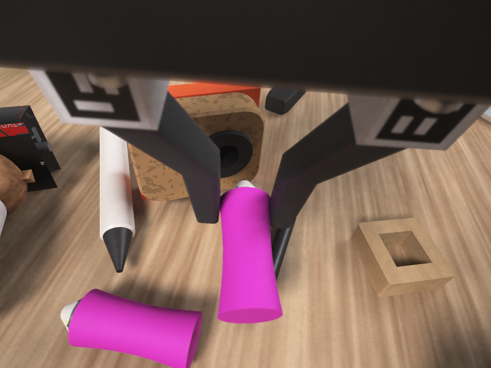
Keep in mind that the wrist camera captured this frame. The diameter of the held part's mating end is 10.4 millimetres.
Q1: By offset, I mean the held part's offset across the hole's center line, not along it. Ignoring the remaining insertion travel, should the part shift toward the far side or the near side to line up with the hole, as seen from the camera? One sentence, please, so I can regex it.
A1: It should shift toward the far side.
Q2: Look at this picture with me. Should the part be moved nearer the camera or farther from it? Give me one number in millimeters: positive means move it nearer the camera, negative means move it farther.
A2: -5.3 mm
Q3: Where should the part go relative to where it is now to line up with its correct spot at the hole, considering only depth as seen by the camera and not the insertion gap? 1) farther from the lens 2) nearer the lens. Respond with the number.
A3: 1
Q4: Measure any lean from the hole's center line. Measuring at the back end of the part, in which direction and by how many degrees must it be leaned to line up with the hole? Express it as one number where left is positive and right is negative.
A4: -17°
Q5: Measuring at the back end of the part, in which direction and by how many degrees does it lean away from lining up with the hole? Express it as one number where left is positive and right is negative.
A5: +17°
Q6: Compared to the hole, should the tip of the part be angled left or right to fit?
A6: Left.
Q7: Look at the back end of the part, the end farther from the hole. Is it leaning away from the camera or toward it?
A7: Away
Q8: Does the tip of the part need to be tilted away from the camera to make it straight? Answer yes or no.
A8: yes
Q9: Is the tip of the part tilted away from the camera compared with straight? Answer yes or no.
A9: no
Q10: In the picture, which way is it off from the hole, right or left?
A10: right
